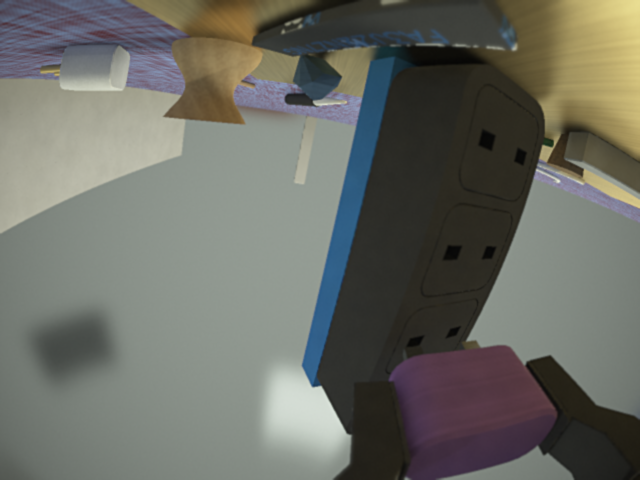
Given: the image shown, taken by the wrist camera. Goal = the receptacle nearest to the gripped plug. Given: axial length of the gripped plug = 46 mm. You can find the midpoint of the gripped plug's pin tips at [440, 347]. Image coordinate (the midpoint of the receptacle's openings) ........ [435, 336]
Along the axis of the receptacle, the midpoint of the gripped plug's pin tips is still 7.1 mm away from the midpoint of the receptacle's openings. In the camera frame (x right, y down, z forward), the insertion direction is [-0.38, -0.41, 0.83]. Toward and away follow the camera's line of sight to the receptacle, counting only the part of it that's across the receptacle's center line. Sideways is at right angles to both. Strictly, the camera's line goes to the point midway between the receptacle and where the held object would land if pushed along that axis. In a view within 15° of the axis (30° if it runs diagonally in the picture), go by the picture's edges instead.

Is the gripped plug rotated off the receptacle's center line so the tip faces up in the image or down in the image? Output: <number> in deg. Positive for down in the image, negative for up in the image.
-12
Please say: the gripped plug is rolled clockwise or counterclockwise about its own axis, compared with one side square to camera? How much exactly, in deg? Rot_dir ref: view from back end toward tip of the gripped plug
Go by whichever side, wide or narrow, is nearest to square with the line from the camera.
29° clockwise
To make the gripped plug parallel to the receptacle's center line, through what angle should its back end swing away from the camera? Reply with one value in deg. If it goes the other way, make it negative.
+22
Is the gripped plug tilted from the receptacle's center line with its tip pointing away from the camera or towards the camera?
Away
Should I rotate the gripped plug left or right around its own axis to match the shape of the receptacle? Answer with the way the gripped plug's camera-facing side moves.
Right
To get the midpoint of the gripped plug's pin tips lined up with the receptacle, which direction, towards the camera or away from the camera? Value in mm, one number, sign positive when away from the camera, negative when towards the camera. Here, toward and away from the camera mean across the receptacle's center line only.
+4.5
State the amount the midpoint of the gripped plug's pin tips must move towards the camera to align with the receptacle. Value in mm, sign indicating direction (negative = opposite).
-4.5
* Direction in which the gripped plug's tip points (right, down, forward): [0.03, -0.31, 0.95]
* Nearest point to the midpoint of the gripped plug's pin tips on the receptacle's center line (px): [446, 348]
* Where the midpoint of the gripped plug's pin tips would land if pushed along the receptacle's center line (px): [428, 335]
